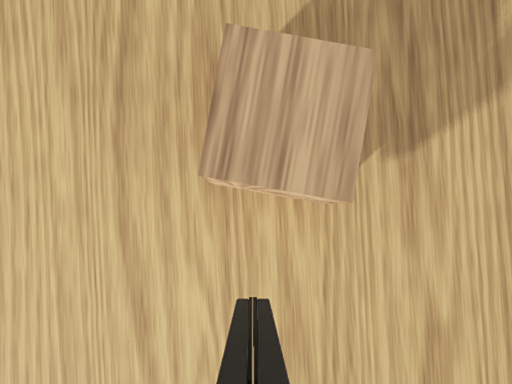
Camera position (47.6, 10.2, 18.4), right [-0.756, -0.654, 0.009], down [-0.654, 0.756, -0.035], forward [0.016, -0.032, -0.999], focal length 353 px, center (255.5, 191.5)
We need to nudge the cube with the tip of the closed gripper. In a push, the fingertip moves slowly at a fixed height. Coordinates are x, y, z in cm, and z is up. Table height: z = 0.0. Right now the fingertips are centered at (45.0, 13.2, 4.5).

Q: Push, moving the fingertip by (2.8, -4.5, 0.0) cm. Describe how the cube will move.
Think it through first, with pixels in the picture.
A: The push goes from (252, 307) to (274, 171).
In the picture, it goes mostly up.
The center of mass is at (282, 128). Projected to the push's height, it's at (285, 119).
The push's line passes through the center of mass.
Pushing up, through the center of mass, slides it with almost no turn.
Answer: It slides along with almost no turn.
